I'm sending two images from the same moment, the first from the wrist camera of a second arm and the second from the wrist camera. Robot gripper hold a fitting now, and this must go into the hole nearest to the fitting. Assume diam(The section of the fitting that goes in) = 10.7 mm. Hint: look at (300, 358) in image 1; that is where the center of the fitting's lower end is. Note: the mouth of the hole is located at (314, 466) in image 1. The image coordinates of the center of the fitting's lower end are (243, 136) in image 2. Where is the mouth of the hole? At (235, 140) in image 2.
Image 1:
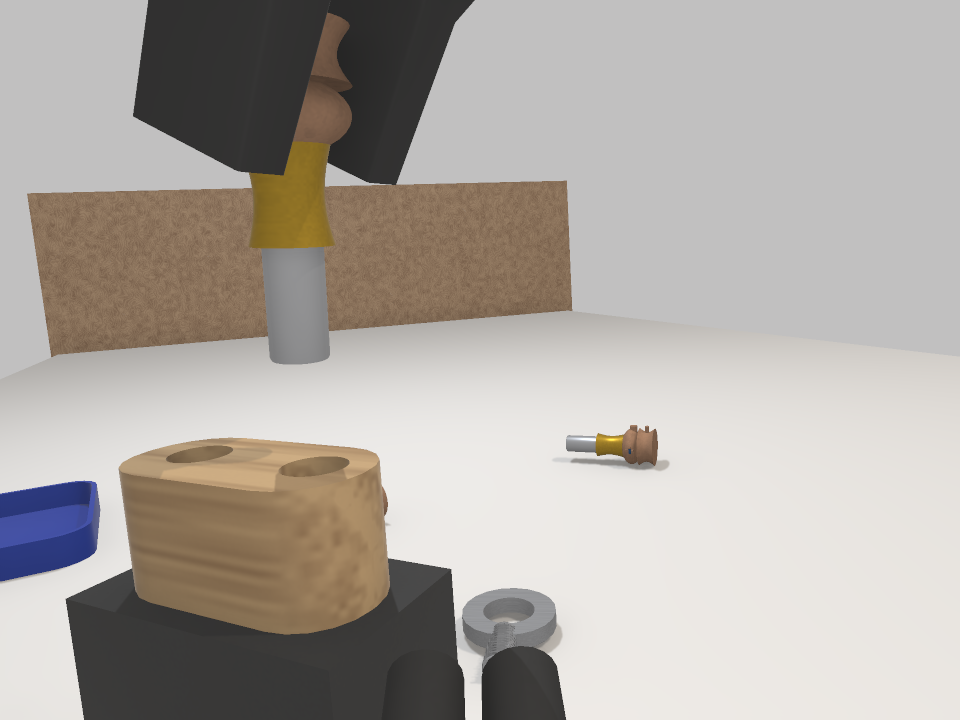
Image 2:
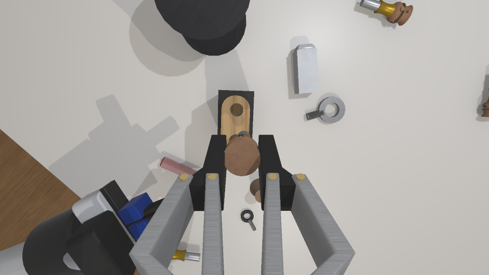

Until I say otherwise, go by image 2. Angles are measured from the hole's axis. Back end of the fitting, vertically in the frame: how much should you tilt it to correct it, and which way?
5°, up
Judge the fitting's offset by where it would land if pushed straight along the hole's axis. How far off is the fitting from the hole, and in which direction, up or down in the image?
6.7 mm up
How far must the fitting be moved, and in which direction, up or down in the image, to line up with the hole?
6.7 mm down
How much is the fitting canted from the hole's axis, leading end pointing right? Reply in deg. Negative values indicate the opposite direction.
3
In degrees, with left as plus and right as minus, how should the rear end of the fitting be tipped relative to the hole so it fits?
-3°
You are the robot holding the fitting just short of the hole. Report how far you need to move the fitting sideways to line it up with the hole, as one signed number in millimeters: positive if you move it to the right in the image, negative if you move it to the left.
-7.0 mm
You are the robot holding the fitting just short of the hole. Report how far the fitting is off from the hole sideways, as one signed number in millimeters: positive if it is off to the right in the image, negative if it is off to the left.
+7.0 mm
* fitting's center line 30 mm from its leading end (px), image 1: (288, 189)
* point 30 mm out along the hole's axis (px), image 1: (297, 293)
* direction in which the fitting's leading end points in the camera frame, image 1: [0.01, 0.98, 0.22]
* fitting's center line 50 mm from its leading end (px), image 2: (242, 155)
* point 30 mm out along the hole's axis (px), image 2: (235, 147)
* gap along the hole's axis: 17.8 mm
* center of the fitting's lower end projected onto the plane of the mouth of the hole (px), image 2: (243, 133)
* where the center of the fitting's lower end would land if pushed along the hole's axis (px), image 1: (309, 452)
